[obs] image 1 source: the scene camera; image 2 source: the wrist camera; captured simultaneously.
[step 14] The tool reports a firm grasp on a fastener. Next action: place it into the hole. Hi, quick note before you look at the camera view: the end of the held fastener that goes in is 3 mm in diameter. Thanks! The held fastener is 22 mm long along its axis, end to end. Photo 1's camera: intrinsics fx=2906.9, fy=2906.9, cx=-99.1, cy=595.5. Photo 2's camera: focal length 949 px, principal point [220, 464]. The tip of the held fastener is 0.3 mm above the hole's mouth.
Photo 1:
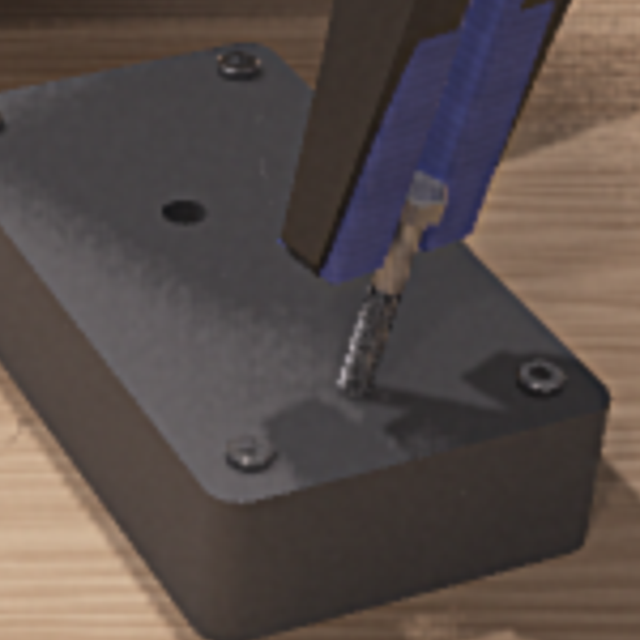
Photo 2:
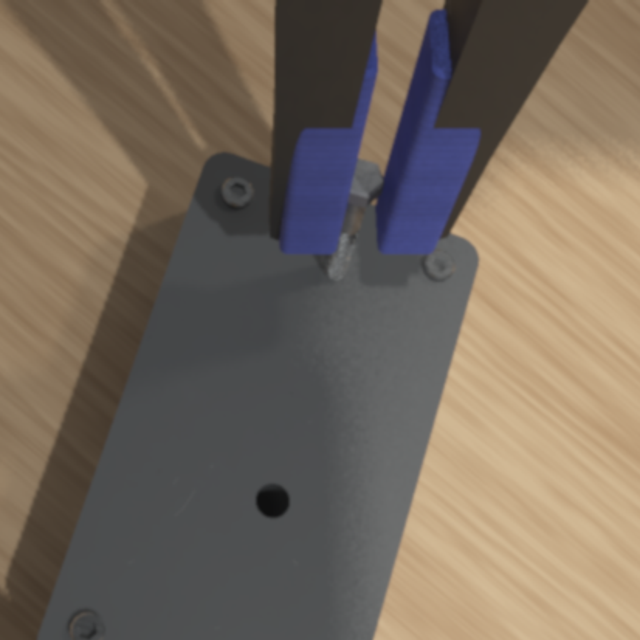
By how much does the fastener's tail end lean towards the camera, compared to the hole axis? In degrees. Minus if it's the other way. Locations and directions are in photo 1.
1

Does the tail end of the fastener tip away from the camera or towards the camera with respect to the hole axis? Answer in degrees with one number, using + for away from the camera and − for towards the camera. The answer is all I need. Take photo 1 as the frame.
-1

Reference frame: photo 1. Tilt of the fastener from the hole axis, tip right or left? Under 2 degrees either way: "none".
left

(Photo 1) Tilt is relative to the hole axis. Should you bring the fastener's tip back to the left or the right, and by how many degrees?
The right, 10°

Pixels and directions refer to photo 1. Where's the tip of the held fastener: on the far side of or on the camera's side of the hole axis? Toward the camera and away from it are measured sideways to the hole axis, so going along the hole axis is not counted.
camera's side

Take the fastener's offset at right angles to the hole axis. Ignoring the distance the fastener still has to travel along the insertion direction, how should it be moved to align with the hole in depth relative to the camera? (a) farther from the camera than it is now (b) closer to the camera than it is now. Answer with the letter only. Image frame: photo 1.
a
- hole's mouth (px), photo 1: [184, 212]
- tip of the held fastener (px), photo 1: [354, 386]
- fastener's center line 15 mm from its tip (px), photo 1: [398, 251]
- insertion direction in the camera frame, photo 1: [0.01, 0.77, 0.64]
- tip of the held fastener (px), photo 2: [335, 270]
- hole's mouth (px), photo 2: [272, 500]
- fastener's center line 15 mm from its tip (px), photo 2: [352, 208]
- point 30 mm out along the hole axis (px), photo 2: [328, 462]
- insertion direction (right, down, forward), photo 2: [-0.13, 0.16, 0.98]
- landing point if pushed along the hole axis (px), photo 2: [334, 271]
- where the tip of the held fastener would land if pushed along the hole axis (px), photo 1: [354, 389]

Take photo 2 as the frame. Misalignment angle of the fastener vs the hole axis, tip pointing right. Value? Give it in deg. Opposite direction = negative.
6
